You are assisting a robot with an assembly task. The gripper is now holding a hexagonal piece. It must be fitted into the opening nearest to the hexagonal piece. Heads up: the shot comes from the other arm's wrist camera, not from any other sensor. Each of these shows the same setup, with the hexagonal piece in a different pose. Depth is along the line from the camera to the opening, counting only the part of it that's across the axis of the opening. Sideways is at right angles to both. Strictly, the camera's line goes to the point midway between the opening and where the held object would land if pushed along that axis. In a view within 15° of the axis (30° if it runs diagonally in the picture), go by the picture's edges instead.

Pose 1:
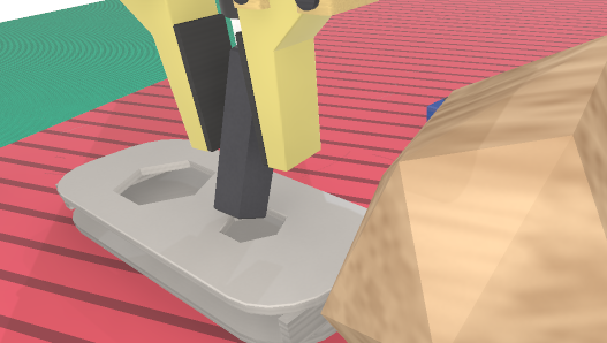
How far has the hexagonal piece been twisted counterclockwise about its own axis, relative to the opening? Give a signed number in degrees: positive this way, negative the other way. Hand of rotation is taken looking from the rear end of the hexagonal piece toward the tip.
17
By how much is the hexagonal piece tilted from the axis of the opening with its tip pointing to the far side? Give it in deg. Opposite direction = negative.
-5
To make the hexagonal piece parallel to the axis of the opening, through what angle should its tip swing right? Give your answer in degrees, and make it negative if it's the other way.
19

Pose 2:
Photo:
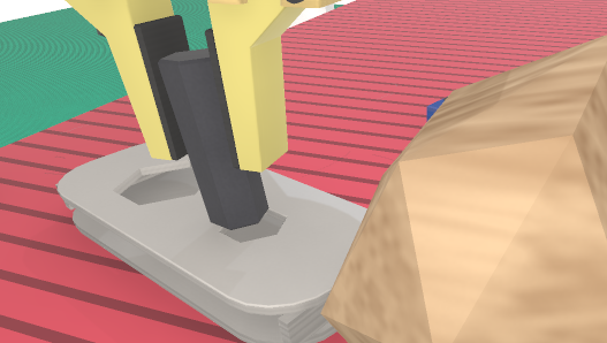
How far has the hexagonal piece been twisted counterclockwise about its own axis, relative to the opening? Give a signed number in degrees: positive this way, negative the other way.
2
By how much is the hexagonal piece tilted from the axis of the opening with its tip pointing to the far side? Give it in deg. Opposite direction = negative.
-4
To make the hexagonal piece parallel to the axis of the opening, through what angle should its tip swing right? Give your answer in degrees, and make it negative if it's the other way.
-1

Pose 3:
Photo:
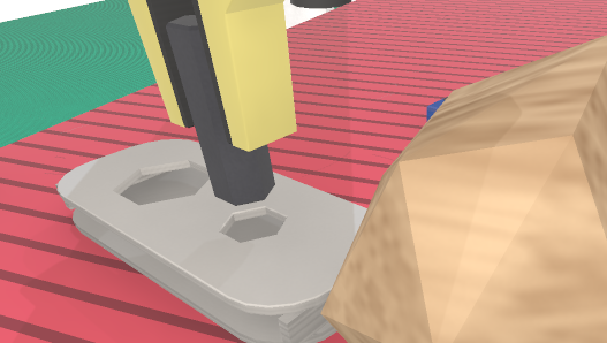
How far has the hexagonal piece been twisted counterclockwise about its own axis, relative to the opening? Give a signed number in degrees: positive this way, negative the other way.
0
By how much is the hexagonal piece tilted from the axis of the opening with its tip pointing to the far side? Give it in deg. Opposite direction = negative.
0
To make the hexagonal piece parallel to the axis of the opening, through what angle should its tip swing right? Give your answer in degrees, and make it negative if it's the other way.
0

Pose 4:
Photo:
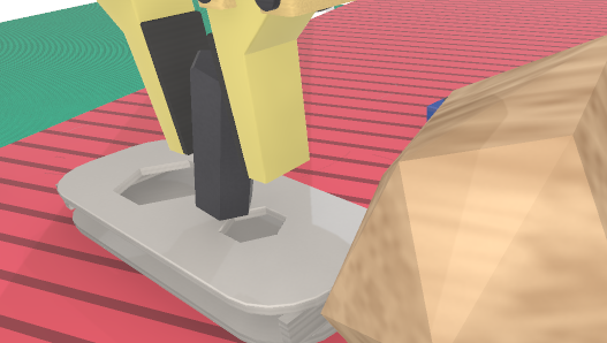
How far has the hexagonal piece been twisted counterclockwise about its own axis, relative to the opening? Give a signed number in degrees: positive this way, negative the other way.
12
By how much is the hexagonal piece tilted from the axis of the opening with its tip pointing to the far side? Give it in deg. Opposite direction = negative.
18
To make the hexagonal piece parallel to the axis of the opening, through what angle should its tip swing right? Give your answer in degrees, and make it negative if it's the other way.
12
